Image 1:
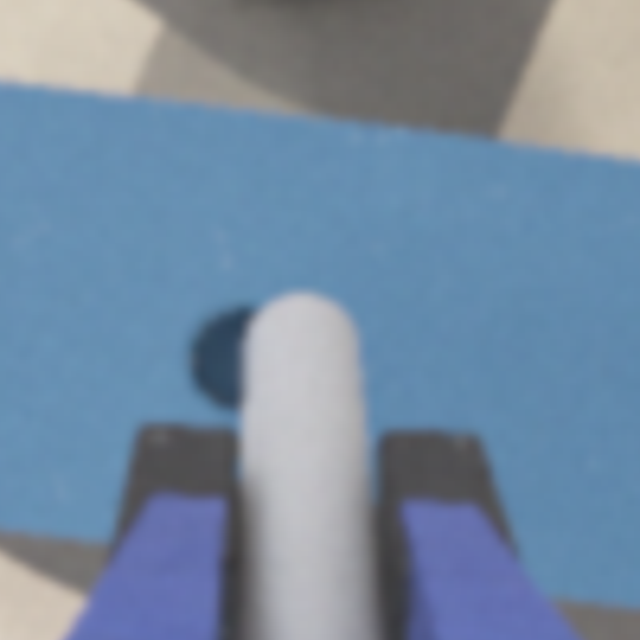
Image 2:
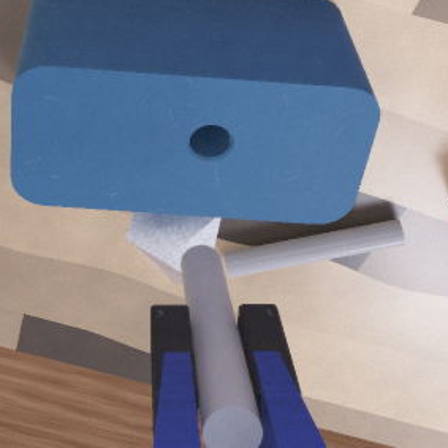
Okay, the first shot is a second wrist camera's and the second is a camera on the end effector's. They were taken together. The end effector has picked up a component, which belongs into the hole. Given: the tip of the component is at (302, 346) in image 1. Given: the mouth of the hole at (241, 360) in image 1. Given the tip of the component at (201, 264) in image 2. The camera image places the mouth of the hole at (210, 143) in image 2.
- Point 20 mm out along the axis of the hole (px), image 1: (241, 363)
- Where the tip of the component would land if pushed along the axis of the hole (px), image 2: (191, 148)

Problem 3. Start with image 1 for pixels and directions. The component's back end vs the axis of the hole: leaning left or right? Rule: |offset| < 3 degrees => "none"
none

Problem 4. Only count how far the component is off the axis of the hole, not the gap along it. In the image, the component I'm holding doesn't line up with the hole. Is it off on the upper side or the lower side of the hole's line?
upper

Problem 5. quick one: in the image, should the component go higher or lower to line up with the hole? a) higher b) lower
b
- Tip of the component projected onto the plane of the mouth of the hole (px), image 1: (291, 343)

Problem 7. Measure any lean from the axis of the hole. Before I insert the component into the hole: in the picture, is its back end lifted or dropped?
Dropped

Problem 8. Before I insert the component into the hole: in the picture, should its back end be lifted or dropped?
Lifted
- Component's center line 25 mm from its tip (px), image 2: (209, 311)
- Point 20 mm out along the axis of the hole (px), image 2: (215, 188)
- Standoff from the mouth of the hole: 46 mm
